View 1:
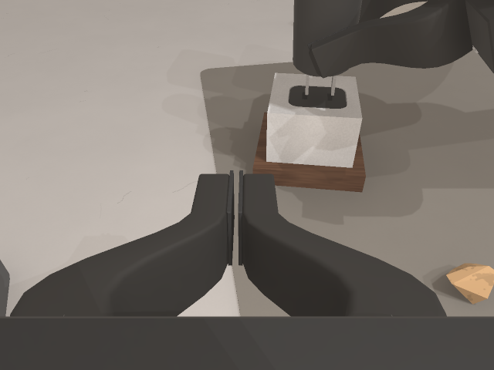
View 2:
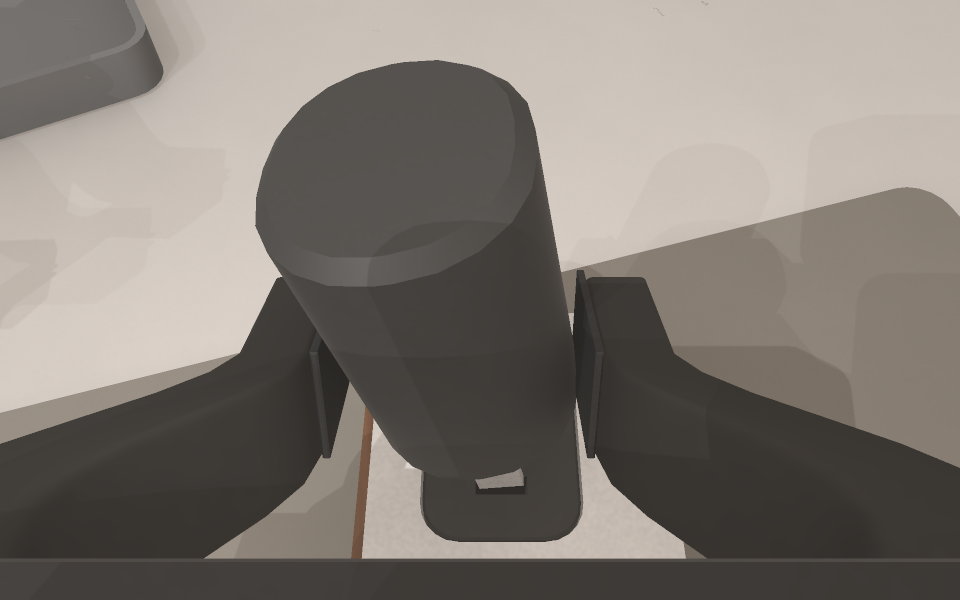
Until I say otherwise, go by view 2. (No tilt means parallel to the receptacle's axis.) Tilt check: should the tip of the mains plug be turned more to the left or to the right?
left

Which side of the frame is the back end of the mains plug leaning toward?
Left

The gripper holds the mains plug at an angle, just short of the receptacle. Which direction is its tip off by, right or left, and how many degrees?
Right, 11 degrees

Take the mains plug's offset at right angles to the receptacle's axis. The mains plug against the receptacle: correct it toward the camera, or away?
away

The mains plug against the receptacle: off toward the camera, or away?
toward the camera
